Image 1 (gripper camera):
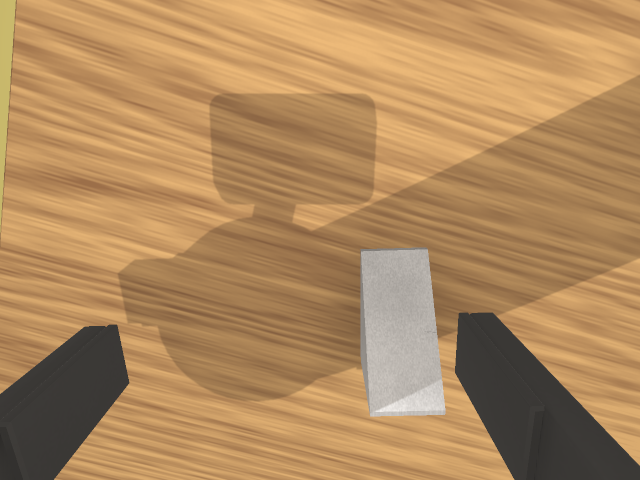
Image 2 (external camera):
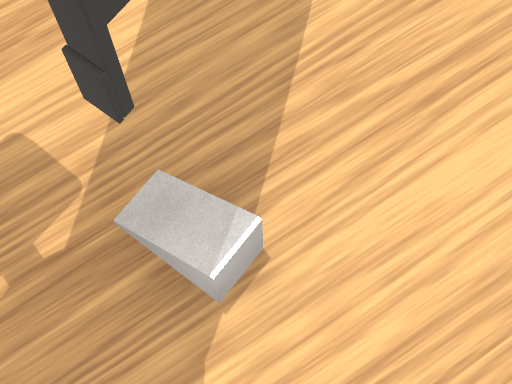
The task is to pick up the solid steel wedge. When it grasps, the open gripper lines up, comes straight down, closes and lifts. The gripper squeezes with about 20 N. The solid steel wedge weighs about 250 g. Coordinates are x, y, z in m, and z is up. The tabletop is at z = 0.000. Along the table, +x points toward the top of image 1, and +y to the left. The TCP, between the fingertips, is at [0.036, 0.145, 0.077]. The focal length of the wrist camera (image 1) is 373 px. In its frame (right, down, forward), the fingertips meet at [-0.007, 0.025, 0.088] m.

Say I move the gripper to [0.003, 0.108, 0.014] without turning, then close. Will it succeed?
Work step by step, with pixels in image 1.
Open fingertips: [299, 339] and [484, 333]
Their height above the table: 0.014 m
Way in: clear.
The fingers overlap it by 0.016 m from their tips.
Width at the pads: 0.028 m
Once gripped, the pads press on it head-on.
Weight: about 250 g
Center of mass: [396, 336], 0.000 m horizontally from the middle of where it's gripped
The pads can hold that.
Answer: Yes.

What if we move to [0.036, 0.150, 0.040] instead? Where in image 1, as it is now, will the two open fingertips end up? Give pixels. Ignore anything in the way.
[167, 290] and [402, 282]

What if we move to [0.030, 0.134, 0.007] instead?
[238, 274] and [424, 267]
